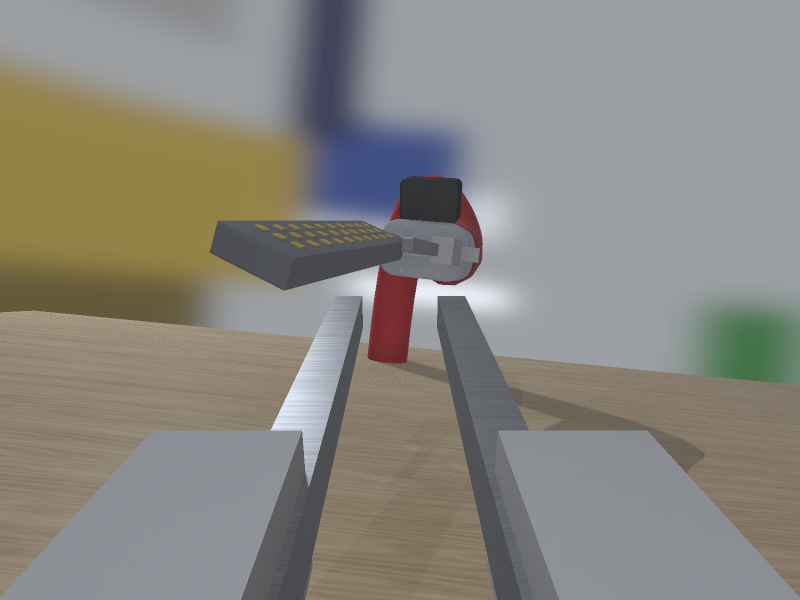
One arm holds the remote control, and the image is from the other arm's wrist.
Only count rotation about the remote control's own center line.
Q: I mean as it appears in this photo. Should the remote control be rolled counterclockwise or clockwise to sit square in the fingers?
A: counterclockwise
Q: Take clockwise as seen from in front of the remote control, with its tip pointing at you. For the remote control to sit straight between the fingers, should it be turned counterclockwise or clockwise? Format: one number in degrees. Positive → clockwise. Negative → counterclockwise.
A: -17.8
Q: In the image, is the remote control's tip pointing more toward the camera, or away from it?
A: toward
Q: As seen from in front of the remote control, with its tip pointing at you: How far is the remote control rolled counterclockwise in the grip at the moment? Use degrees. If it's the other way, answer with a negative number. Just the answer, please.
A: -17.8
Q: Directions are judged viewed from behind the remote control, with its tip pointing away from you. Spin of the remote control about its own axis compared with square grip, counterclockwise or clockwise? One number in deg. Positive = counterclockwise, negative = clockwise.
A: +17.8
